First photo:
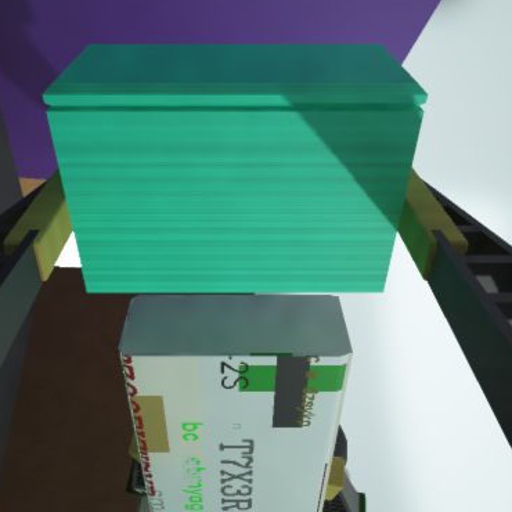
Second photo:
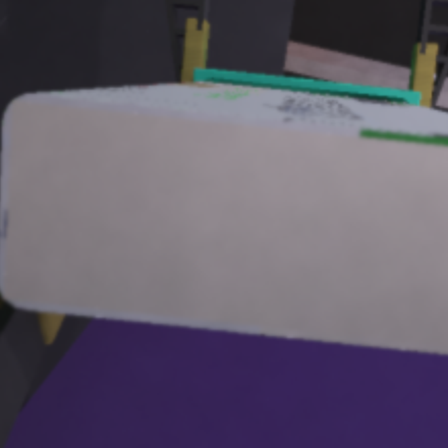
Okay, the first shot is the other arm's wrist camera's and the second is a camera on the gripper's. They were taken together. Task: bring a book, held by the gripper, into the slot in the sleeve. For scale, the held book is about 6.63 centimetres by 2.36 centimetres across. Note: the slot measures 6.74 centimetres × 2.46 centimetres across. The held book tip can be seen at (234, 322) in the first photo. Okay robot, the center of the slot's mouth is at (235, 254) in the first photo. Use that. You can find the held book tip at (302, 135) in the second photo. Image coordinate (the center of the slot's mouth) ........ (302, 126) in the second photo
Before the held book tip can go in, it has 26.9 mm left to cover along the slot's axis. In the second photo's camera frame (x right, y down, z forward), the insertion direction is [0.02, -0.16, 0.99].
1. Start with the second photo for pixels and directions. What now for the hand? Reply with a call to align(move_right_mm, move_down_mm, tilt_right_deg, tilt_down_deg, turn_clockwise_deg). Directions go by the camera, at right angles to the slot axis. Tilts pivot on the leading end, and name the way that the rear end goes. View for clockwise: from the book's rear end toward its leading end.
align(0.2, -0.4, 0, 0, 0)
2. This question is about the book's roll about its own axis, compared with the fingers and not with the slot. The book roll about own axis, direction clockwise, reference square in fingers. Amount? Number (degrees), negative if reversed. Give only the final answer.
+9
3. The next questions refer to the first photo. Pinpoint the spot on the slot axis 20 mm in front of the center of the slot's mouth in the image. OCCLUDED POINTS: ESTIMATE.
(235, 307)
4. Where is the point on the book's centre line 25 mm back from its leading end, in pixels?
(234, 375)
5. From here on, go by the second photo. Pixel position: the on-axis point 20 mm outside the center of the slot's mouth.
(302, 131)
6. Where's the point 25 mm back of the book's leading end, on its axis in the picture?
(302, 143)
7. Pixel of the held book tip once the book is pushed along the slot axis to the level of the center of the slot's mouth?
(302, 127)
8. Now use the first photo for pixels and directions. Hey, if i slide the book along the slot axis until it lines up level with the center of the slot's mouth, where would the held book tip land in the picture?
(234, 253)
